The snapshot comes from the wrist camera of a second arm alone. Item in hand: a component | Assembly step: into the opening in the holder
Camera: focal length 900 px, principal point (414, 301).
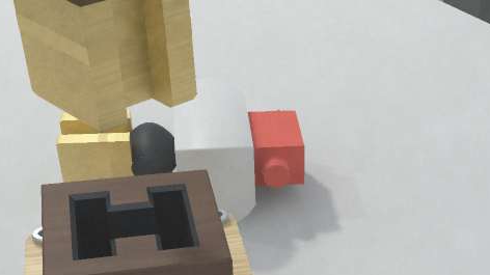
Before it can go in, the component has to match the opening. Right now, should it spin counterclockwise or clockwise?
clockwise
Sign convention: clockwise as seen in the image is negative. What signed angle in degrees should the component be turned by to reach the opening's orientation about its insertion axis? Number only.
-32
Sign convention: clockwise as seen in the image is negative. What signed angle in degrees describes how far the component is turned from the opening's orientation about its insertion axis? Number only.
32
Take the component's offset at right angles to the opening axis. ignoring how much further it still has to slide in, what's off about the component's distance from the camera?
it's too far
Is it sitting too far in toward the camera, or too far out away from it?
Too far out away from it
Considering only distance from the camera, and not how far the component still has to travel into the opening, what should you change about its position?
Move it closer to the camera
